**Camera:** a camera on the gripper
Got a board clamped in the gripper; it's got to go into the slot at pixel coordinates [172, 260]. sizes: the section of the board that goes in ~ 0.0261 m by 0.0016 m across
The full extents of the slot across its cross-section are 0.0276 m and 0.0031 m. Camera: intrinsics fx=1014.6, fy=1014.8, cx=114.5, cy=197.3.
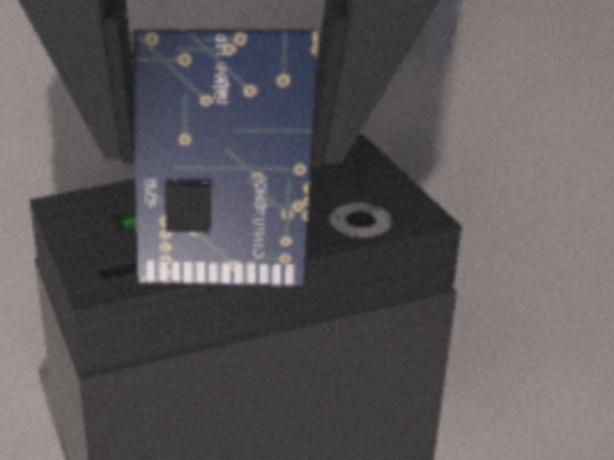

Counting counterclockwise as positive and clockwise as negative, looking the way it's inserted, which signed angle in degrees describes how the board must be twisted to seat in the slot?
21.0°

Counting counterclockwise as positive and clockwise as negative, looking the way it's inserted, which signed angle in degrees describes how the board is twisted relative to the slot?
-21.0°

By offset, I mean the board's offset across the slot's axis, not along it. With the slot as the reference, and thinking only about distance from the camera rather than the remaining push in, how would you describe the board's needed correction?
Further from the camera

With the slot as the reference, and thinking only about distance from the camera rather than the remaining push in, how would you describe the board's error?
Closer to the camera than the target

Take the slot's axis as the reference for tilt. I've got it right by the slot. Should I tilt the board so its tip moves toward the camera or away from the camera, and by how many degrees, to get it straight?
Tip away from the camera, 3.9°

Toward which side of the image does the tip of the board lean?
Left

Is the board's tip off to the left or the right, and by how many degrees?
The left, 1.7°

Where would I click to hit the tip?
(219, 281)

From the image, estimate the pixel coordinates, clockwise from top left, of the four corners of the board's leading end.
(139, 276), (301, 281), (302, 286), (138, 282)

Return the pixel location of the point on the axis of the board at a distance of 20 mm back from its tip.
(221, 170)

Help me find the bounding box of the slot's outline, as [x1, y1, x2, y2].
[97, 240, 247, 280]

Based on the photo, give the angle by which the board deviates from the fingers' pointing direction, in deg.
30.8

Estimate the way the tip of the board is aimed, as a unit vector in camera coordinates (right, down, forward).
[0.03, 0.89, 0.46]

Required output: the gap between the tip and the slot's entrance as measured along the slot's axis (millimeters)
9

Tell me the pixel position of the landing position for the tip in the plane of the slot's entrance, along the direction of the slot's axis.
(220, 323)

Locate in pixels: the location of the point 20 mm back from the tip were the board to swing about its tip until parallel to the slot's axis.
(218, 174)
